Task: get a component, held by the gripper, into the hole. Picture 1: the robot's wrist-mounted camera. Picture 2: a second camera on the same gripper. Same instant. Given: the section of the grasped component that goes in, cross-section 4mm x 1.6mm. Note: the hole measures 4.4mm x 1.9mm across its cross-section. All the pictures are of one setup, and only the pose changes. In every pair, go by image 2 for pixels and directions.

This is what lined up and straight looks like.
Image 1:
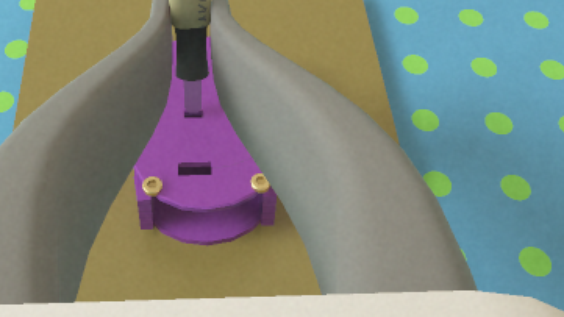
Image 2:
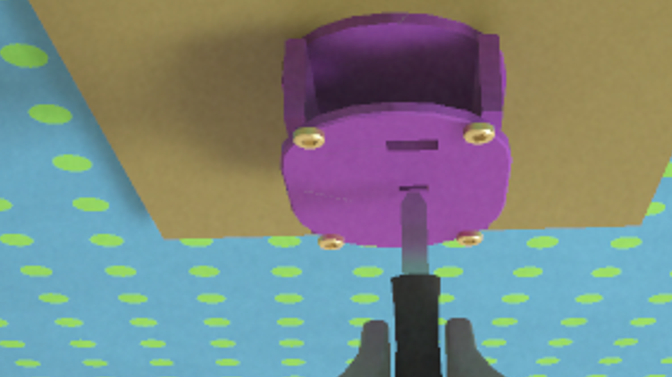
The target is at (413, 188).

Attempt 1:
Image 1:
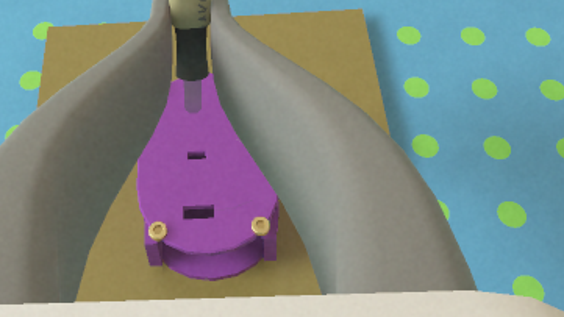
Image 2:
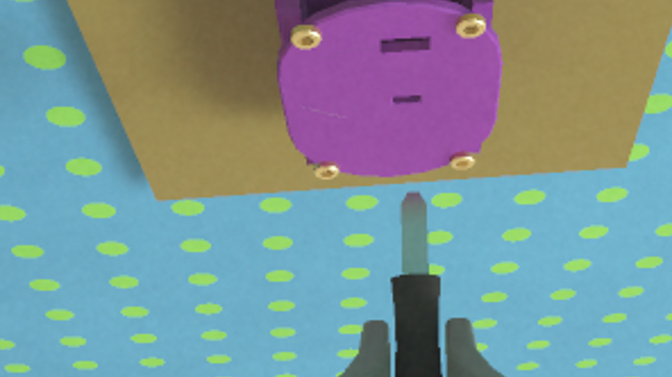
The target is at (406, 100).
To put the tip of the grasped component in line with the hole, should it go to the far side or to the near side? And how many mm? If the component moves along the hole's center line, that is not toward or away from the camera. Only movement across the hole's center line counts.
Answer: near side, 2.7 mm
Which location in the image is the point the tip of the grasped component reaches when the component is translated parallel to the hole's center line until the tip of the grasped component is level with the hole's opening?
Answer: (406, 109)

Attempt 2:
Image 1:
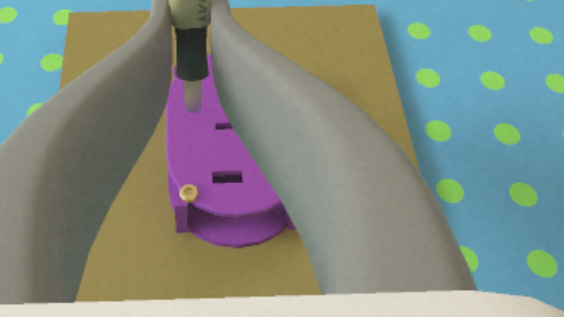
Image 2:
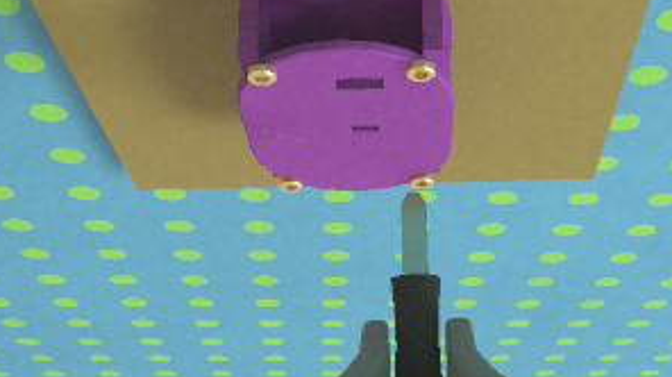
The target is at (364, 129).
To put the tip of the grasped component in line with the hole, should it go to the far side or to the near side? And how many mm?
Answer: far side, 6.7 mm
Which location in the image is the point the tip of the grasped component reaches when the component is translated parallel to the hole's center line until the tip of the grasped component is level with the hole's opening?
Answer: (411, 109)

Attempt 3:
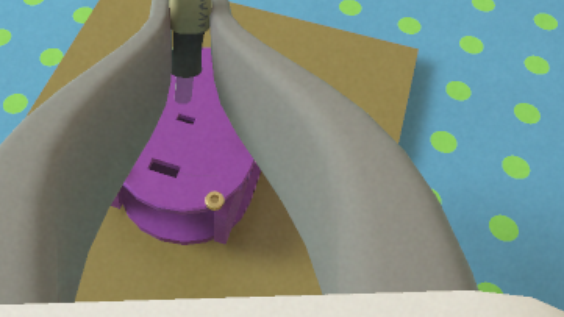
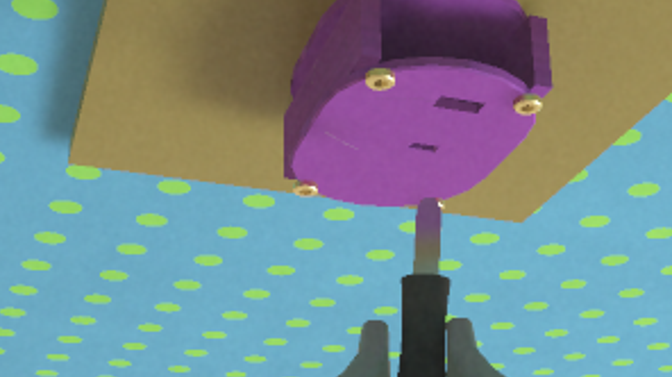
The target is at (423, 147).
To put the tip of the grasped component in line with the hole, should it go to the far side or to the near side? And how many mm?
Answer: far side, 3.0 mm
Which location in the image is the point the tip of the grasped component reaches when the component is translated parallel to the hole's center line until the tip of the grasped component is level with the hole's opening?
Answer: (427, 139)
